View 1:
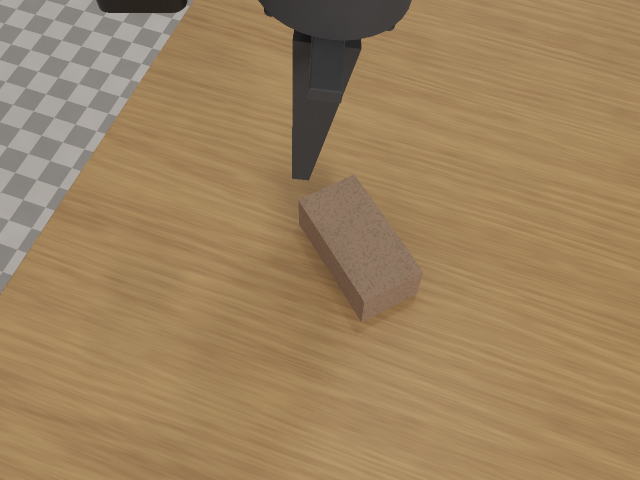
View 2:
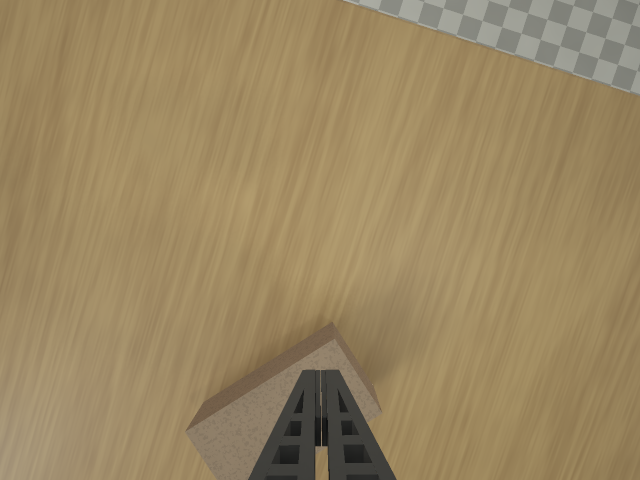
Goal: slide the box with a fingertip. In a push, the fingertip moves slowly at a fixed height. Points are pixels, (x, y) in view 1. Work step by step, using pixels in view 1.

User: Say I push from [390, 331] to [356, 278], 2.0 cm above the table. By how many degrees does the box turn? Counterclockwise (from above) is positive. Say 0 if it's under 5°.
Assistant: Center of mass: [357, 246]
Looking along the push, its line passes 1.3 cm left of the center of mass.
Pushing on the left turns it clockwise.
Answer: -12
